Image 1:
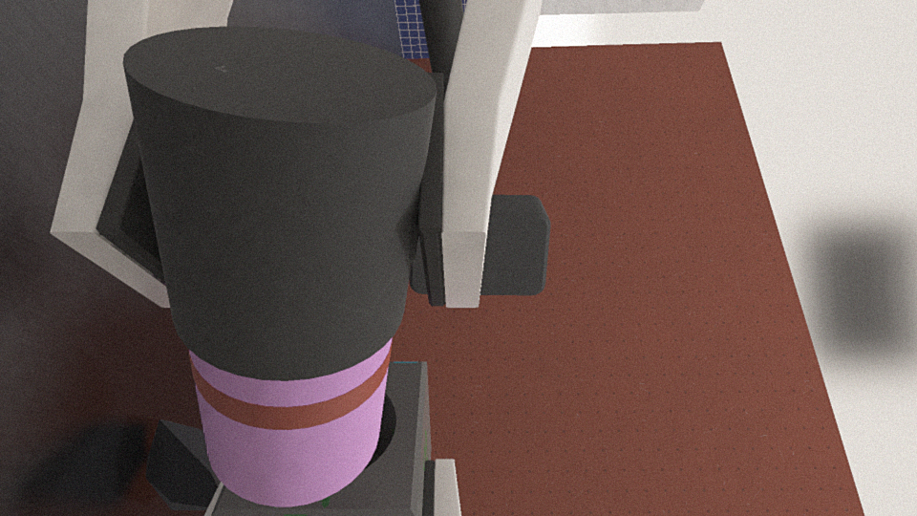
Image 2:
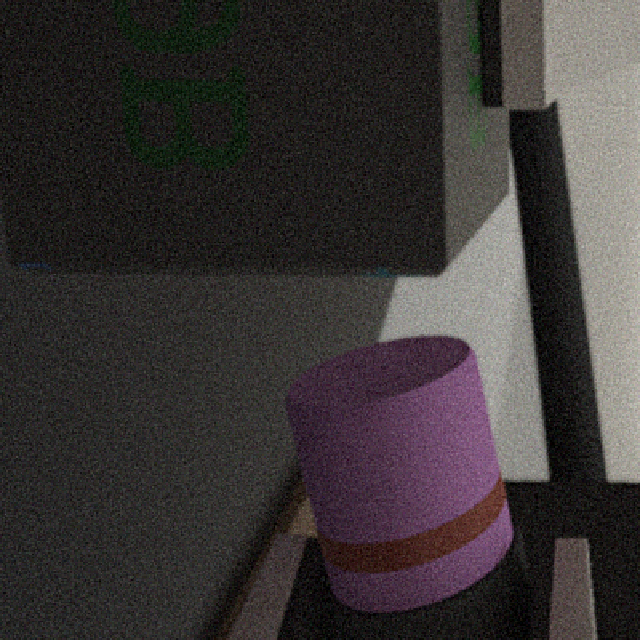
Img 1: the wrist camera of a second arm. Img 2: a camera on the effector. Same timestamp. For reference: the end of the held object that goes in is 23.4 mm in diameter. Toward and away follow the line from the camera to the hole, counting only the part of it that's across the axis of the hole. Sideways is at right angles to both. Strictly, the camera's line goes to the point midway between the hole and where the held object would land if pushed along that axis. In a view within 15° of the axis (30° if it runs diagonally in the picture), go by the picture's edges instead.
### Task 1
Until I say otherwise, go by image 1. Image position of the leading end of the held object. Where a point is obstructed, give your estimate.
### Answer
[297, 432]
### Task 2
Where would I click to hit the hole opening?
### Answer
[334, 424]
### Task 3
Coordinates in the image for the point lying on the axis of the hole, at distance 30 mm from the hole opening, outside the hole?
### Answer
[309, 306]
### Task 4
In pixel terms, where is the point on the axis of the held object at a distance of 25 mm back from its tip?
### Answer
[295, 300]
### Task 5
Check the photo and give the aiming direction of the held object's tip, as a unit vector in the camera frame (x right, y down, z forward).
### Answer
[-0.17, 0.81, 0.56]
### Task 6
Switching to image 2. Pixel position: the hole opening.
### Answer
[312, 231]
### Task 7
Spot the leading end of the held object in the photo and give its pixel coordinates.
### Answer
[381, 367]
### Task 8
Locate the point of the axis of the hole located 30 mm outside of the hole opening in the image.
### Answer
[328, 507]
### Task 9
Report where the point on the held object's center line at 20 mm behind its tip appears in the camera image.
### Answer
[414, 512]
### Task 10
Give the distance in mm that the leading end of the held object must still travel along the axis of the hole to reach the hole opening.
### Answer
21.2 mm
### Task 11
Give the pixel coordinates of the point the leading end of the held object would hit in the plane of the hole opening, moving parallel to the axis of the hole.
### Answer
[374, 200]
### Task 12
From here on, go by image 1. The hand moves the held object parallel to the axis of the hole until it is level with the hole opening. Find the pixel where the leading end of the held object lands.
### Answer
[319, 512]
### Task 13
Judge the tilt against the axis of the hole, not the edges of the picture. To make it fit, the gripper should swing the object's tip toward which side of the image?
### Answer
Right
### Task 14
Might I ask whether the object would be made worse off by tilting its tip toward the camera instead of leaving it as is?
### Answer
No
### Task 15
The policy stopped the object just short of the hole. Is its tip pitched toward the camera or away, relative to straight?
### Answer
Its tip is pitched away from the camera.
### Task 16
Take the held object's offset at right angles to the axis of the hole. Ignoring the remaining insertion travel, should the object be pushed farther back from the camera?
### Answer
Yes.
